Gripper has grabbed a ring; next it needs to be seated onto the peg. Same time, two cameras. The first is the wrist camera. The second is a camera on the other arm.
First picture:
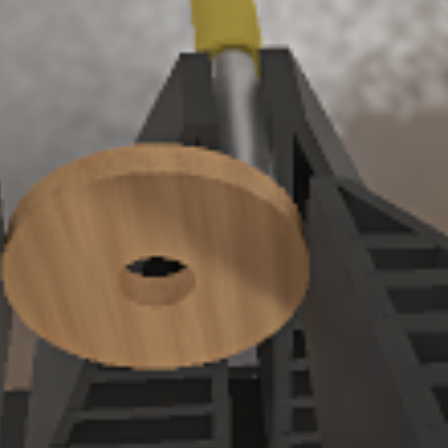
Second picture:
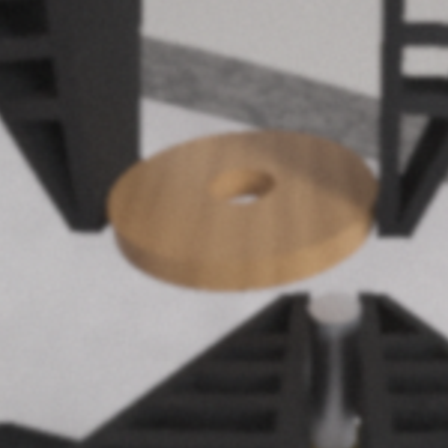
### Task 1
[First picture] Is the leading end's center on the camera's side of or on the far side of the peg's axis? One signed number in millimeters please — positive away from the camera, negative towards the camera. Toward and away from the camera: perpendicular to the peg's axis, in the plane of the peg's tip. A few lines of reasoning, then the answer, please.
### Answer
The first picture: leading end at (155, 253), peg at (249, 194)
The second picture: leading end at (244, 214), peg at (334, 307)
Let g be the gap along the axis, d the offset away from the first picture's camera, and s the offset to the right in the first picture
s ≈ -11.3 mm
In the first picture it looks 5.1 mm out along the axis: 0.7 g + 0.71 d + 0.05 s = 5.1
In the second picture it looks 11.6 mm out along the axis: 0.8 g - 0.61 d + 0.02 s = 11.6
Solving: g = 11.9 mm, d = -3.8 mm
Final answer: -3.8
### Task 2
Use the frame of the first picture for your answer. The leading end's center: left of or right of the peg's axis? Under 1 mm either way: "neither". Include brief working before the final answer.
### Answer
Leading end at (155, 253), peg at (249, 194)
Gap along the axis ≈ 11.9 mm
Pushed straight on, it lands at (153, 178)
Its miss has a component of 94.2 px left
Scale that way ≈ 8.35 px/mm
Offset = 94.2 / 8.35 = 11.3 mm
Final answer: left
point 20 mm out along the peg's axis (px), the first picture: (266, 324)
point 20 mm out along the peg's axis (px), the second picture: (335, 167)
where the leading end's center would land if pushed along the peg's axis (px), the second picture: (250, 290)
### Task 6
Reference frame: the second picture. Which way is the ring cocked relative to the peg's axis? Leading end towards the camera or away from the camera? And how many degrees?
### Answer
1 degree away
